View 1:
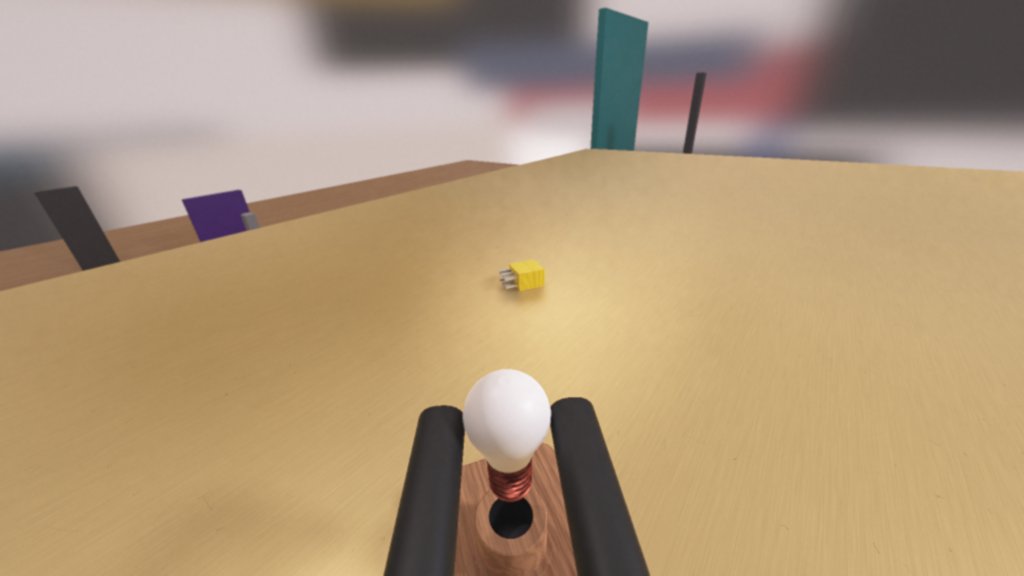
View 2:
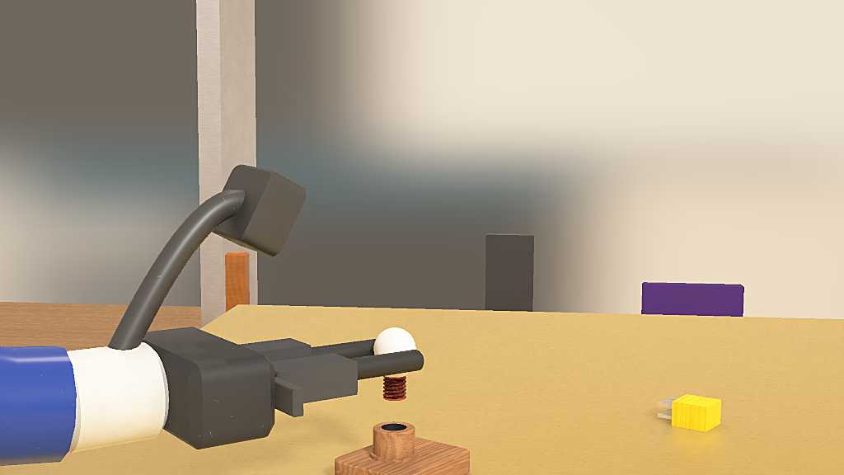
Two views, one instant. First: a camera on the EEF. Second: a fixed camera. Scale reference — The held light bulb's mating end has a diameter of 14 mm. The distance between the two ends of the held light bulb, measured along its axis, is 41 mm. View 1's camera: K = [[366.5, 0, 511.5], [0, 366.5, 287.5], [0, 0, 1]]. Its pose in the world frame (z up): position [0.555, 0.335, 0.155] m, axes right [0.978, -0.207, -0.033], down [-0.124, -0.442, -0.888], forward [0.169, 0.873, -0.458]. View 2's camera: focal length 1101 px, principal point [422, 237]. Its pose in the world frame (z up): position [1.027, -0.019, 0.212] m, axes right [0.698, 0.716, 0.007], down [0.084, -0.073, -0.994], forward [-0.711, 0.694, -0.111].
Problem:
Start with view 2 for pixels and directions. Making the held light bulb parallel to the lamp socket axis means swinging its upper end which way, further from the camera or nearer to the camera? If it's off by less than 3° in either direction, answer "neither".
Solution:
neither
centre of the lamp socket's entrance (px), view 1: [511, 515]
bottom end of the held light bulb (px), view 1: [510, 481]
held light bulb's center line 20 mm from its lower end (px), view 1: [508, 437]
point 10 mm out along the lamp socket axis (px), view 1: [509, 496]
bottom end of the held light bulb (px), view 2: [394, 398]
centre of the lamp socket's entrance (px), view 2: [393, 427]
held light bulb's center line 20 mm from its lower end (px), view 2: [394, 364]
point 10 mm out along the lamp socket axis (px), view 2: [394, 410]
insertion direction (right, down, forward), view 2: [-0.01, 0.99, 0.11]
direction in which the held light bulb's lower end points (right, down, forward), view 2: [-0.01, 0.99, 0.11]
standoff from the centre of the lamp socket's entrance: 0.018 m
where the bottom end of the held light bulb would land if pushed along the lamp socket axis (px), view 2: [394, 427]
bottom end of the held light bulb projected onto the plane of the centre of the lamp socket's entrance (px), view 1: [512, 514]
